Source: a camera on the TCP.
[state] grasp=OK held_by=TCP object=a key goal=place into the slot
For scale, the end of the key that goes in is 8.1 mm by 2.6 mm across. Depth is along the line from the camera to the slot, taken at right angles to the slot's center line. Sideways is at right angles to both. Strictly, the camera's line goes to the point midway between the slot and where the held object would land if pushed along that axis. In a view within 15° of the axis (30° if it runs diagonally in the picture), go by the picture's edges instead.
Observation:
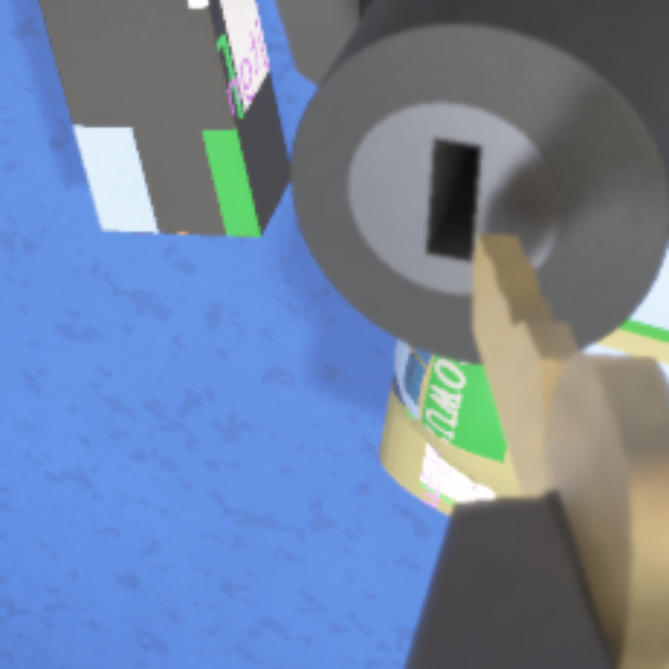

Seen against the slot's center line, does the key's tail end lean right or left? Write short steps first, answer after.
Leading end at [495, 251]
30 mm back along its center line: [576, 498]
If it were straight, that would be at [371, 527]
The difference has a component of 171.3 px right
At about 18.7 px/mm, that's 171.3 / 18.7 = 9.2 mm
Its tail end leans asin(9.2 / 30) = 18° that way, so its leading end points left
Final answer: Right
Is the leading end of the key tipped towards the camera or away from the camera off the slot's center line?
Away
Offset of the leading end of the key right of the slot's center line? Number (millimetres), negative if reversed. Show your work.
Leading end at [495, 251], slot at [453, 200]
Gap along the axis ≈ 2.8 mm
Pushed straight in, it lands at [504, 230]
Its miss has a component of 59.2 px right
Scale that way ≈ 15.43 px/mm
Offset = 59.2 / 15.43 = 3.8 mm
Final answer: +3.8
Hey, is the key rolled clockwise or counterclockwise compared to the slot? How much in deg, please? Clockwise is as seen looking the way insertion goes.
Clockwise, 4°
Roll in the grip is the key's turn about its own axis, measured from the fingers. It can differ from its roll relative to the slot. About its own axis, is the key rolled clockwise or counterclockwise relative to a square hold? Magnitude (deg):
Clockwise, 6°
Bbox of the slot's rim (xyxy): [425, 136, 482, 262]
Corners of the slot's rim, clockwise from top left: [433, 136], [482, 145], [473, 262], [425, 253]
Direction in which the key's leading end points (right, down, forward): [-0.09, -0.45, 0.89]
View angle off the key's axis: 27°
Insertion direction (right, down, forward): [0.27, -0.51, 0.82]
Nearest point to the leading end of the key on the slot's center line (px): [443, 221]
